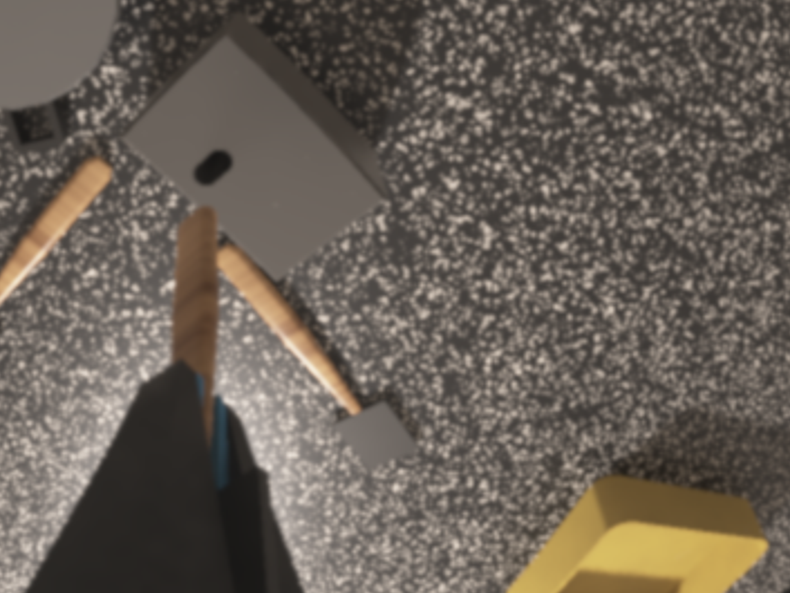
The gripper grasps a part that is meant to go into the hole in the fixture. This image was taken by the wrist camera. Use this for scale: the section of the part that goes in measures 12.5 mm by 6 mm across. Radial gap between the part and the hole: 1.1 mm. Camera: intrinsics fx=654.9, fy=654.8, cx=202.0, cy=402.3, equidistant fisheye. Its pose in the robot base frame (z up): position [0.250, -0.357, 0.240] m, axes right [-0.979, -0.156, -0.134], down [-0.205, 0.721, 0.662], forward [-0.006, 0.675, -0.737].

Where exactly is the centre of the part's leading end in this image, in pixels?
(197, 216)

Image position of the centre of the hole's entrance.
(212, 168)

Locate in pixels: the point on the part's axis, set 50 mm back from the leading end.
(195, 312)

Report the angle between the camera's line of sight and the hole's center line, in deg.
22 degrees

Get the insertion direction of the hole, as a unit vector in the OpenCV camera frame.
[0.13, -0.66, 0.74]

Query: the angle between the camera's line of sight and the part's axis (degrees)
25 degrees

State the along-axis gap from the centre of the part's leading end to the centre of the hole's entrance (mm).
25.3 mm

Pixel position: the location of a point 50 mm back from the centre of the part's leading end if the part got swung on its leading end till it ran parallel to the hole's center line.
(165, 313)

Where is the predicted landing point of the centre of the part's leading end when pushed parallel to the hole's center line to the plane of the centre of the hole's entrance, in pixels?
(208, 182)

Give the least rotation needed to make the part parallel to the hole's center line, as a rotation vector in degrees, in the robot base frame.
[-2, 7, 0]

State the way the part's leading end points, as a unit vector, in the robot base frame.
[0.13, 0.03, -0.99]

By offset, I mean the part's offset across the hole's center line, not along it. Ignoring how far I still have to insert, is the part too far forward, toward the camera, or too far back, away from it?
It's too far back.

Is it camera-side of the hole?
No.

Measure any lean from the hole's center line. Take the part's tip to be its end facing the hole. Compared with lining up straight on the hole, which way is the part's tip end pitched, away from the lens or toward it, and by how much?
Away from the lens, 3°

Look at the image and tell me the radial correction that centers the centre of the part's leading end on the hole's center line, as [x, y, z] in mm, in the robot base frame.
[-0.4, -5.4, 0.0]

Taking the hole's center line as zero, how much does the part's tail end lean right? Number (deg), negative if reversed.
7

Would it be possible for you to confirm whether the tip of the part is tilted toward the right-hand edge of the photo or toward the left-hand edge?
It is tilted toward the left-hand edge.
